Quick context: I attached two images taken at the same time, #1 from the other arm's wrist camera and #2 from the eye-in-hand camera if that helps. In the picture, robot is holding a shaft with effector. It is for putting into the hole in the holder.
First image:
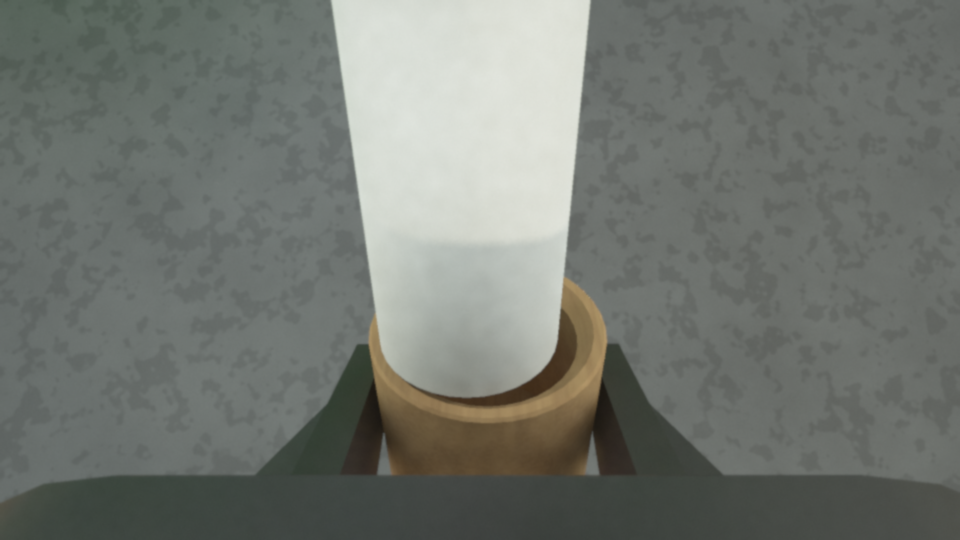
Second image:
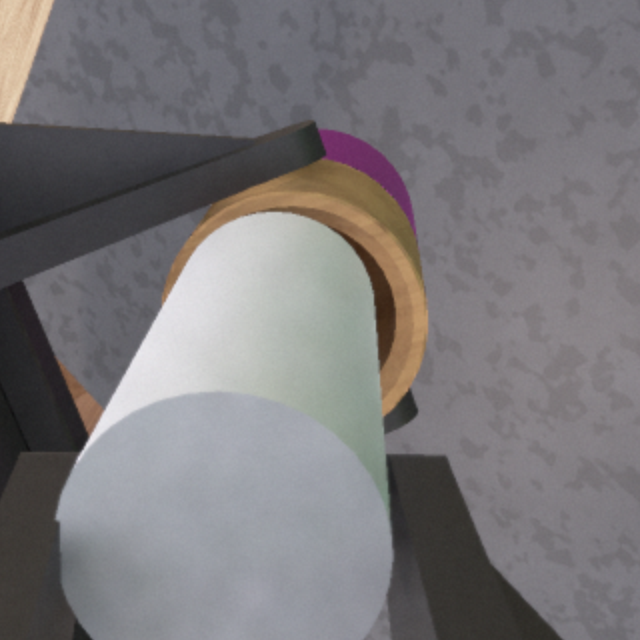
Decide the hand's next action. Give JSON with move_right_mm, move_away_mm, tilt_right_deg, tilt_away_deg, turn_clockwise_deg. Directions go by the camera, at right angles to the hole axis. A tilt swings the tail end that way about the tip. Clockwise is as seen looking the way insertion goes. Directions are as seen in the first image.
{"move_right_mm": 2.5, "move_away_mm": 1.3, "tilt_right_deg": 0, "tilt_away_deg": -1, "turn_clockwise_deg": 0}
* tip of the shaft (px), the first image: [468, 330]
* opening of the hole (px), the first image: [487, 325]
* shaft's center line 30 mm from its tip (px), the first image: [464, 116]
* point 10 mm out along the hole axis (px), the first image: [487, 267]
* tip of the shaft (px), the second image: [274, 309]
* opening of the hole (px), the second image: [292, 324]
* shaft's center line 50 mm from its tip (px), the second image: [237, 480]
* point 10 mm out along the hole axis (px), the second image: [287, 349]
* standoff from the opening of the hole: 0.0004 m
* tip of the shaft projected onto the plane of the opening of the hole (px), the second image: [275, 308]
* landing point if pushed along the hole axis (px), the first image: [468, 332]

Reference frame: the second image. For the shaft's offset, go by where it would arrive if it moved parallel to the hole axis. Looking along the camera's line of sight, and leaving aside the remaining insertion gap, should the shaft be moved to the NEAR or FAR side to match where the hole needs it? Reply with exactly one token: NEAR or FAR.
FAR

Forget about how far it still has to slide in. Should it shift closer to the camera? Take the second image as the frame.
No
